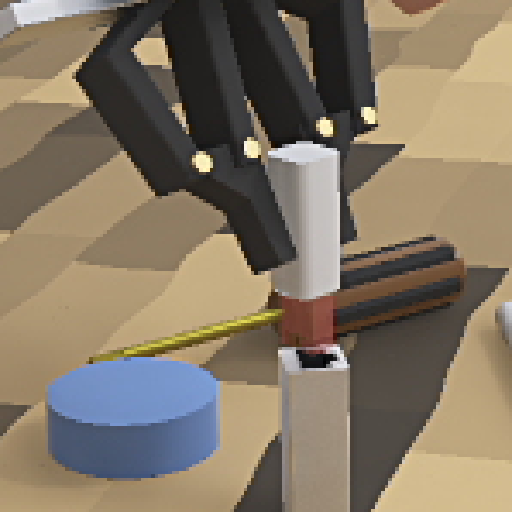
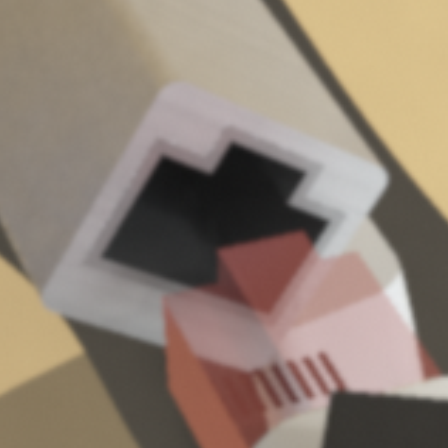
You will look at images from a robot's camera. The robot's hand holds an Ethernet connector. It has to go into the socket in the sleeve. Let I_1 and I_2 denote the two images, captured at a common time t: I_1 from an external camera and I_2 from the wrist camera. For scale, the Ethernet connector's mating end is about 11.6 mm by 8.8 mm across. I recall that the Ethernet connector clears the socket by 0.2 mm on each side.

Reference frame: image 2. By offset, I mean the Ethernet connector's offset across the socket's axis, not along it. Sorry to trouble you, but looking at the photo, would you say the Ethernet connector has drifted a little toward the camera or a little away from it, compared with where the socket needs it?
away
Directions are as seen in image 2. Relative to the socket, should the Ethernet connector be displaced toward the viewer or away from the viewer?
Toward the viewer
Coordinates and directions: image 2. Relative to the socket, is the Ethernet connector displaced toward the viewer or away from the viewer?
Away from the viewer
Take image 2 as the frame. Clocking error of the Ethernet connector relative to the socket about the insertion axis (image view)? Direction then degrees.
CCW 34 deg
